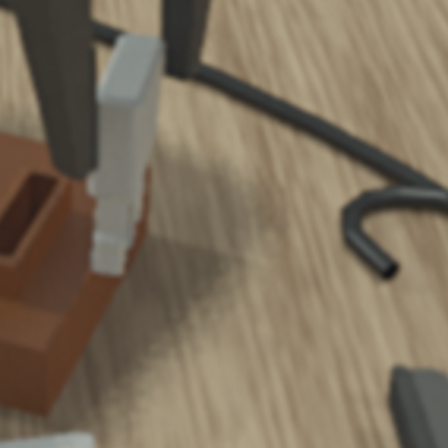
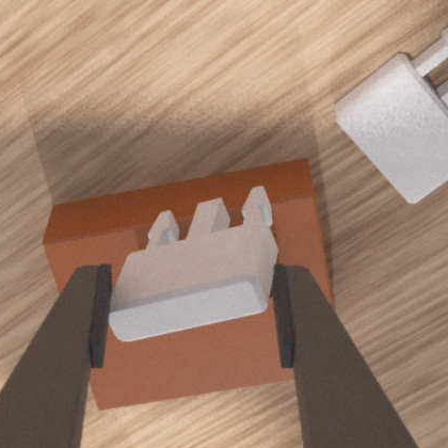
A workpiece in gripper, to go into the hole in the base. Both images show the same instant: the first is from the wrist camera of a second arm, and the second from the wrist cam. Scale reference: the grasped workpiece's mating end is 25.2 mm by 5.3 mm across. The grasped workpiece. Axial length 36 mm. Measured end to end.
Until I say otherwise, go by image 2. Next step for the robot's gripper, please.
Swing the workpiece's back end 9° right and 3° closer to the camera, pivoting on its leading end. Turn it 9° clockwise, as seen from its back end. Shift the workpiece 0.7 mm left and 22.0 mm farther from the camera. Then slide it straight in.

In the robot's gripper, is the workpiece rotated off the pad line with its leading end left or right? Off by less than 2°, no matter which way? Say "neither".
Right

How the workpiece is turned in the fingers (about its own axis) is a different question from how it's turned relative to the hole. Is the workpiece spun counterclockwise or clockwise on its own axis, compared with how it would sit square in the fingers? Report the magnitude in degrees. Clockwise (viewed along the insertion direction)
22° counterclockwise
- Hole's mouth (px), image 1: (21, 213)
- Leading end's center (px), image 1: (117, 242)
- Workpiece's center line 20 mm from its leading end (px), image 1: (124, 145)
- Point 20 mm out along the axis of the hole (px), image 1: (18, 128)
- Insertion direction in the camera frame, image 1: [-0.01, 0.70, 0.71]
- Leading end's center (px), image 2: (214, 210)
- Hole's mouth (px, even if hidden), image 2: (212, 294)
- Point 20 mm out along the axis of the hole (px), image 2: (212, 348)
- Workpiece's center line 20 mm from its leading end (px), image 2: (198, 263)
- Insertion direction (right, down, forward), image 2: [0.01, -0.53, 0.85]
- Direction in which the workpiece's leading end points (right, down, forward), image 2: [0.17, -0.56, 0.81]
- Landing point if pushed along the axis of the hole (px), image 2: (214, 203)
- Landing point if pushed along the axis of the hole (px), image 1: (116, 254)
